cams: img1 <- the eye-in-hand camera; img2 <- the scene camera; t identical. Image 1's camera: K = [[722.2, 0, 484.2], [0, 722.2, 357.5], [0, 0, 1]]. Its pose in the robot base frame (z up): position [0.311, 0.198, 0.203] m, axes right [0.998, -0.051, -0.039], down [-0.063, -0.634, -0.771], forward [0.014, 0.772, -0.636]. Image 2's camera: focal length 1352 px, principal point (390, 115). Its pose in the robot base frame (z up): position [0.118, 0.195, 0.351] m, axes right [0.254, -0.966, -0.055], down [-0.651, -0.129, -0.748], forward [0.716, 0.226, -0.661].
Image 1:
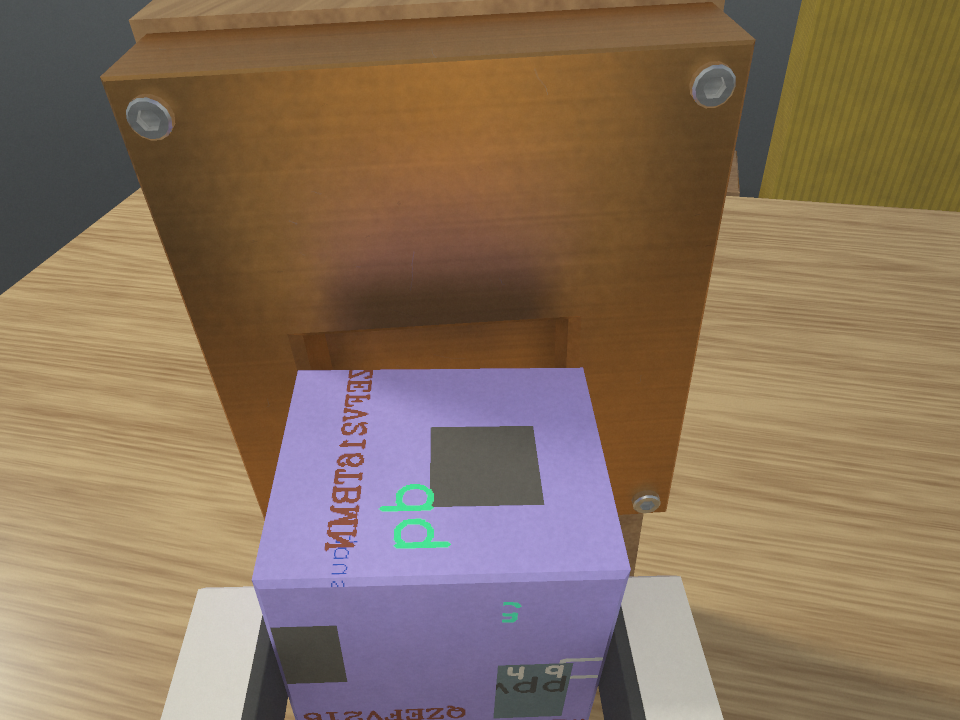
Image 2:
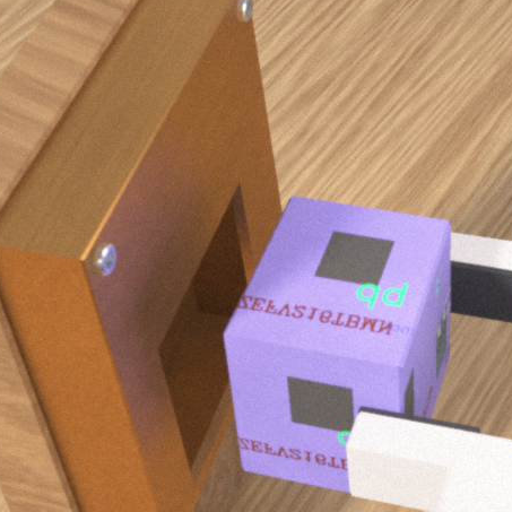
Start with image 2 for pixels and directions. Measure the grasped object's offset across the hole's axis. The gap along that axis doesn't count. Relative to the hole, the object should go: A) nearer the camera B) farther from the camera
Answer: B

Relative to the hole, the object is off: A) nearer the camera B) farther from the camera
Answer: A

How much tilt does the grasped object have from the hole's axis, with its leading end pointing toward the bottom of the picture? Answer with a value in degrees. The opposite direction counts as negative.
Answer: -1

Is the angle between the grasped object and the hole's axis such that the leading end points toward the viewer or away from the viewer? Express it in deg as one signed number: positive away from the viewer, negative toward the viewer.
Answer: -1

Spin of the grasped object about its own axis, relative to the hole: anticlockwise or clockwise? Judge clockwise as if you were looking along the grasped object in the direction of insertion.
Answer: Clockwise
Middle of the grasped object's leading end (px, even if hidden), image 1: (442, 461)
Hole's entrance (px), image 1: (445, 429)
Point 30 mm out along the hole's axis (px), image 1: (447, 556)
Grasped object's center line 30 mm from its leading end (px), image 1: (444, 611)
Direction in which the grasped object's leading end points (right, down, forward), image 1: [-0.05, -0.65, 0.76]
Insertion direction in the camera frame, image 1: [-0.05, -0.63, 0.77]
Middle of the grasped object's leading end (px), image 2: (265, 331)
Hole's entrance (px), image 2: (217, 334)
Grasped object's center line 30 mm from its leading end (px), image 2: (389, 353)
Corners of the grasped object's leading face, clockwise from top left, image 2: (288, 199), (300, 328), (242, 465), (223, 333)
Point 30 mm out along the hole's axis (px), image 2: (337, 355)
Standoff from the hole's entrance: 13 mm
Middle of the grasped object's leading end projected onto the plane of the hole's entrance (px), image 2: (214, 322)
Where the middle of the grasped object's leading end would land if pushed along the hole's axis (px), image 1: (442, 411)

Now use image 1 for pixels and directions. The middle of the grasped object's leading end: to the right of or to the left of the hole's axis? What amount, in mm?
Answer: Left, 1 mm
